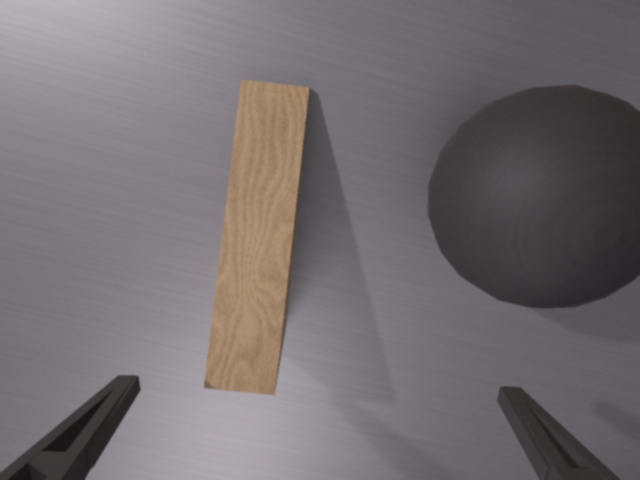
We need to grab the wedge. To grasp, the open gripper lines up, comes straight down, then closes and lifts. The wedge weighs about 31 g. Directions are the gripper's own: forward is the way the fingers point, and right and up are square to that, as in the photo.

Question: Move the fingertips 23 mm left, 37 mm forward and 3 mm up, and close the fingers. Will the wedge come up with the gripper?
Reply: Yes.

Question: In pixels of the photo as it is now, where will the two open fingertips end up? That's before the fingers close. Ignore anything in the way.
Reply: (118, 305) and (395, 313)

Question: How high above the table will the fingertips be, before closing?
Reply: 20 mm

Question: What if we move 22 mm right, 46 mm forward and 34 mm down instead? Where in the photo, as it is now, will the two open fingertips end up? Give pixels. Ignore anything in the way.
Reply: (248, 377) and (493, 385)

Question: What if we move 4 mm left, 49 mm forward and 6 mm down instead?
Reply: (184, 313) and (438, 320)

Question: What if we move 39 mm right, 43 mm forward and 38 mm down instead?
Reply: (291, 391) and (538, 399)

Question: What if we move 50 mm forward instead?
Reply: (193, 298) and (449, 305)

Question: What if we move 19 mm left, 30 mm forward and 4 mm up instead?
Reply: (120, 314) and (410, 323)

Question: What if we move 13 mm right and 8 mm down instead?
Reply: (188, 407) and (538, 417)
